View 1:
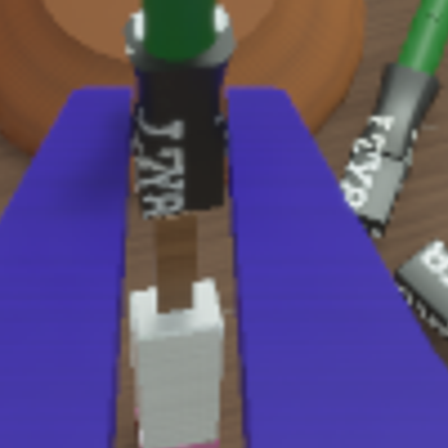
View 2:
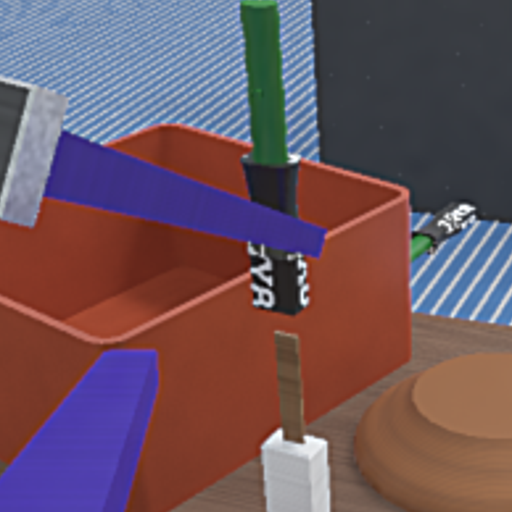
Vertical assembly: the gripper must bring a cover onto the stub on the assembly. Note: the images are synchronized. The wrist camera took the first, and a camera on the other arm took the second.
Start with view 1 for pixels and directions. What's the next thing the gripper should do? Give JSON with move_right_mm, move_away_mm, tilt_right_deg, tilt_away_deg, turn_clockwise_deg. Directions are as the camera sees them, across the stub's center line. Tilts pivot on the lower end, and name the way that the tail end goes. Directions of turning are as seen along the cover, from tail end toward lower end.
{"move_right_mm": -0.5, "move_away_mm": 1.7, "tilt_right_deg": 0, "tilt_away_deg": 0, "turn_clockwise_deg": -1}

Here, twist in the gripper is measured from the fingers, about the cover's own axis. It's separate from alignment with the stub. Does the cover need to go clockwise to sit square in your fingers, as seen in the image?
Yes

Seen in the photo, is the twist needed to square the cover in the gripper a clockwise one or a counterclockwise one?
It's a clockwise twist.

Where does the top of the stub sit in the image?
(175, 213)

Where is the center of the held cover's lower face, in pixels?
(179, 195)

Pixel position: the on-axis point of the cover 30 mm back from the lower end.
(179, 56)

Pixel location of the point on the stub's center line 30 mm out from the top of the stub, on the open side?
(174, 83)

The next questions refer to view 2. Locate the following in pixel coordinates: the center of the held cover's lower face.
(281, 307)

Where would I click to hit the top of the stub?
(286, 334)

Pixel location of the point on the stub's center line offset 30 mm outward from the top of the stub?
(277, 206)

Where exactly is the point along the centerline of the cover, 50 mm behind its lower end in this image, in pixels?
(264, 79)

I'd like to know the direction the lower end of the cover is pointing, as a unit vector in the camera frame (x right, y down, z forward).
[0.04, 0.86, 0.51]

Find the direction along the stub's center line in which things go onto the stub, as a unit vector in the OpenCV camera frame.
[0.04, 0.86, 0.51]

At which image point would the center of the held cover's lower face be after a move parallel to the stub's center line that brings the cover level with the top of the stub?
(283, 337)

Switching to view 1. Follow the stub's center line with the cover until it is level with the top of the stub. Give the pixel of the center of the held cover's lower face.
(179, 224)
